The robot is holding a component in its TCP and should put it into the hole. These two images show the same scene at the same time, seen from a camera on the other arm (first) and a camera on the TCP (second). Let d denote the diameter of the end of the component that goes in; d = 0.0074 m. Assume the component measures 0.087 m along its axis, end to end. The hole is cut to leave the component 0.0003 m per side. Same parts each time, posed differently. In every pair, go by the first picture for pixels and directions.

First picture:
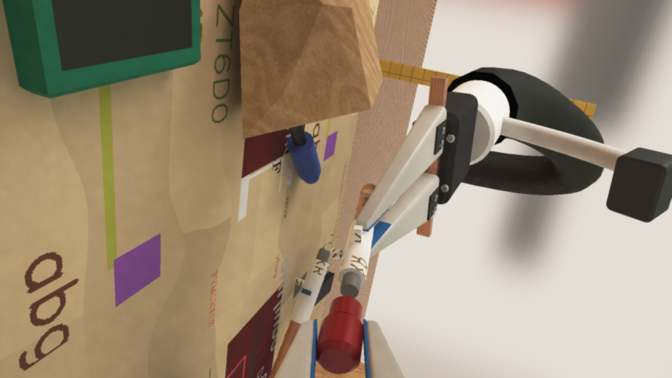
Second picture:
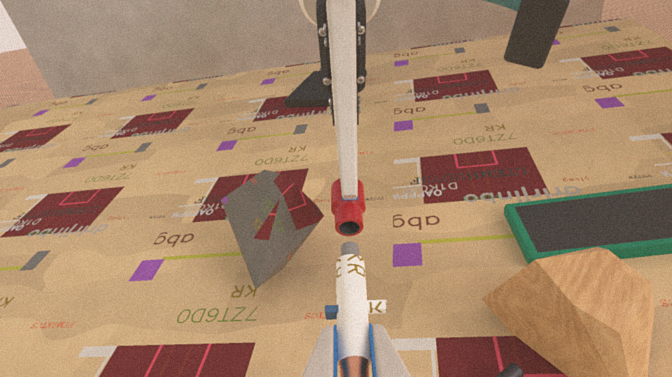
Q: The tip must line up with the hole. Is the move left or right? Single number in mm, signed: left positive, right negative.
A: -0.1

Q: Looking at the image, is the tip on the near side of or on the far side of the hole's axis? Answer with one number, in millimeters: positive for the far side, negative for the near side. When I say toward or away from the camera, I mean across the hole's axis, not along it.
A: 0.2
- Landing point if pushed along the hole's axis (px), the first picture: (346, 308)

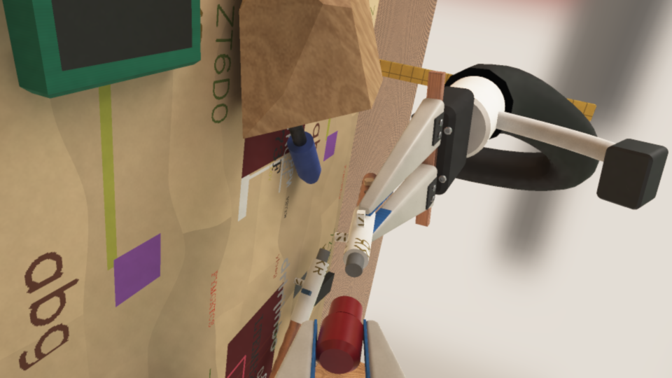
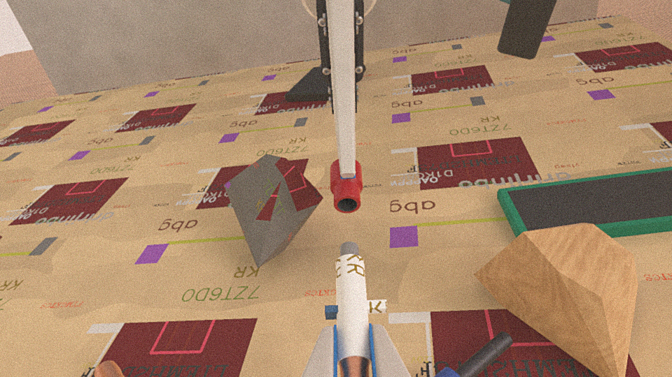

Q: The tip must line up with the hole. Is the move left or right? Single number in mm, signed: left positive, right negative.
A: 0.0

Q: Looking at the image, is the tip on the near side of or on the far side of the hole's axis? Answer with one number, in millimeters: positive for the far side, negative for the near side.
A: 0.0
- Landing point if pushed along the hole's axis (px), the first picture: (346, 308)

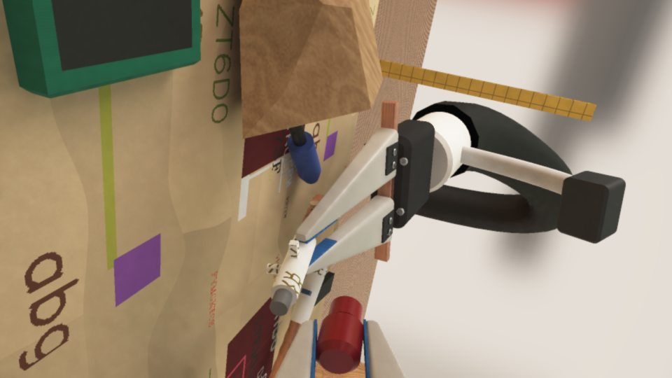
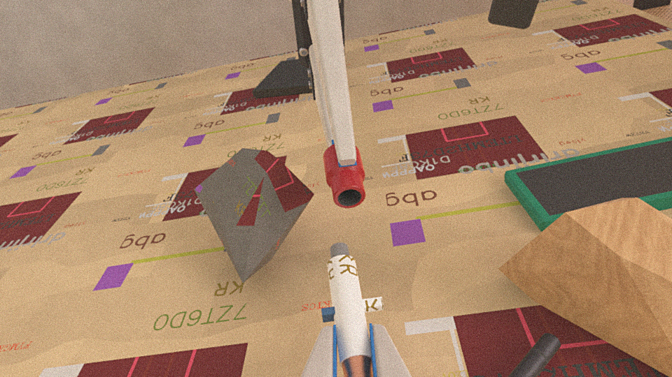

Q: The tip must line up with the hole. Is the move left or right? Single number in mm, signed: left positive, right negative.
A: -24.1

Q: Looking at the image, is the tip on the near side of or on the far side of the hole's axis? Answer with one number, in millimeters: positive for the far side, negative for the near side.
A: 11.5
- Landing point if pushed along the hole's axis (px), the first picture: (277, 312)
